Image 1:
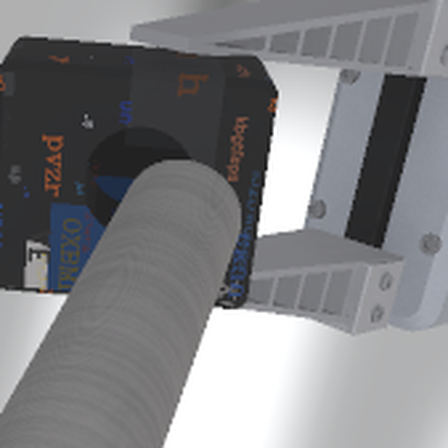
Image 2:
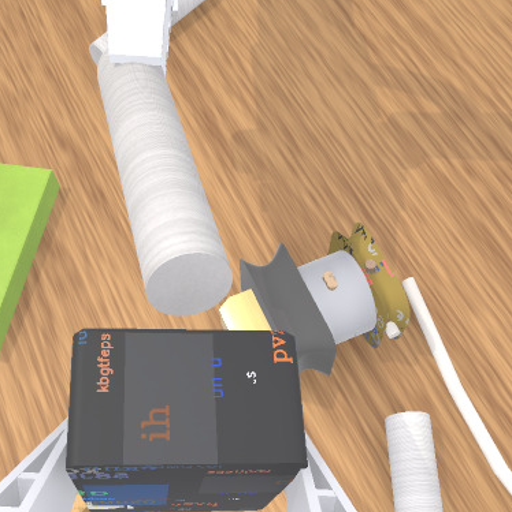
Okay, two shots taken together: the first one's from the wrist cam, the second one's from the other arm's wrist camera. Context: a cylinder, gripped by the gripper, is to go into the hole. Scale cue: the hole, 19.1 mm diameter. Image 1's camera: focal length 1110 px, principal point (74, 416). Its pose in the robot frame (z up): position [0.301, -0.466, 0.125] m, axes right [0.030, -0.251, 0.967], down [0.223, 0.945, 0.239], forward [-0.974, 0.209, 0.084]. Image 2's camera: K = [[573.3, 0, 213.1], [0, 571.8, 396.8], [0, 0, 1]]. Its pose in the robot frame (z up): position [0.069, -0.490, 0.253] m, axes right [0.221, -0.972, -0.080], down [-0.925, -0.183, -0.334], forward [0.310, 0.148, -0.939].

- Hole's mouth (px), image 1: (139, 184)
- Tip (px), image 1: (182, 216)
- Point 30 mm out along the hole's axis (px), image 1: (139, 240)
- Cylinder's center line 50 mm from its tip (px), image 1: (99, 396)
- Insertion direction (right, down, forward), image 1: [0.05, -0.46, 0.89]
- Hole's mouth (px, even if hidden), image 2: (188, 373)
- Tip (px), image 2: (189, 286)
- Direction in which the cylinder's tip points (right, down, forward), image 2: [0.23, 0.82, -0.52]
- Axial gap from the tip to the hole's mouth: 17.1 mm
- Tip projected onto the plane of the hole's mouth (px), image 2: (191, 360)
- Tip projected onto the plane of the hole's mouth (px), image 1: (178, 186)

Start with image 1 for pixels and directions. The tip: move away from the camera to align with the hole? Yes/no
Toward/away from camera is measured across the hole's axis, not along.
No

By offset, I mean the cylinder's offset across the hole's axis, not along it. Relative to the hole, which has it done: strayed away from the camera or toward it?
away

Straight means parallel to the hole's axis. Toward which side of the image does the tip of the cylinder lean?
Right

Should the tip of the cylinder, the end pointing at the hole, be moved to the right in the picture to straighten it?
No

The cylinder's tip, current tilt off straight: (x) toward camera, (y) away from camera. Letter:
x
